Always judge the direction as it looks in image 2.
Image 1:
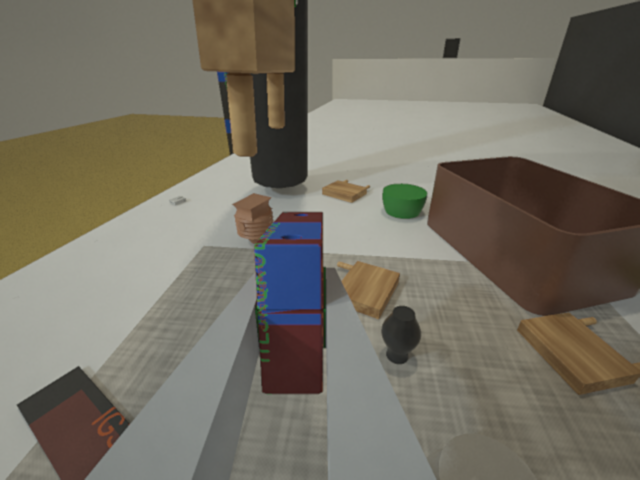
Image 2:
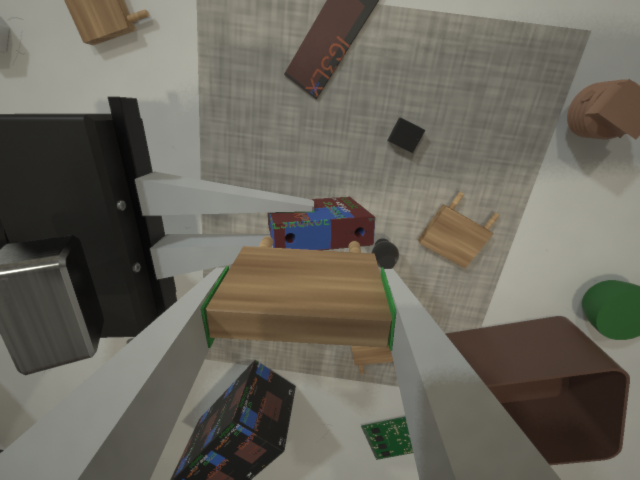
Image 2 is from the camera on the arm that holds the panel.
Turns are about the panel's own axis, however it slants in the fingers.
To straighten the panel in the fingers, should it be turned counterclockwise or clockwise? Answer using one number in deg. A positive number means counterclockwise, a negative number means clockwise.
3
